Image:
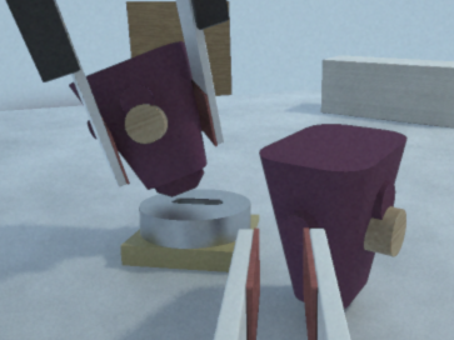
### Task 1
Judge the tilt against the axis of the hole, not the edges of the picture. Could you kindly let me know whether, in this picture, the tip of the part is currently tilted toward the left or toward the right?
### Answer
The tip is tilted toward the right.

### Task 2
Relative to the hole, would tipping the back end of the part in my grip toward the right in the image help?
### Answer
Yes

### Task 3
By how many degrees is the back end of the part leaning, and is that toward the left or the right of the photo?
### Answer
21°, toward the left.

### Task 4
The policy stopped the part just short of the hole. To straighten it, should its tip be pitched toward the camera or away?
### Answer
Its tip should be pitched away from the camera.

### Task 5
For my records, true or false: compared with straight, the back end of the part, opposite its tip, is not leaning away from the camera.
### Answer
False

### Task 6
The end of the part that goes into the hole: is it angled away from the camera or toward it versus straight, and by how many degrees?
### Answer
Toward the camera, 6°

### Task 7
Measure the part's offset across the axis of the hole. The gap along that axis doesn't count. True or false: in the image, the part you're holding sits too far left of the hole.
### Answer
True

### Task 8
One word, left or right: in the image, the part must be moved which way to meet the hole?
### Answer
right
